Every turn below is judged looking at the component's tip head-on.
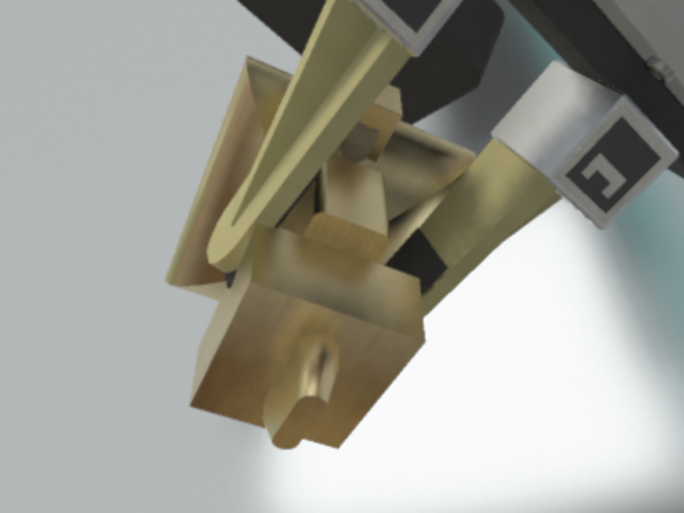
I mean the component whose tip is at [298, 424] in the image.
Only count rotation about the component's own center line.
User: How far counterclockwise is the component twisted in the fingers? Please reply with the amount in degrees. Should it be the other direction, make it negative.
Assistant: 16
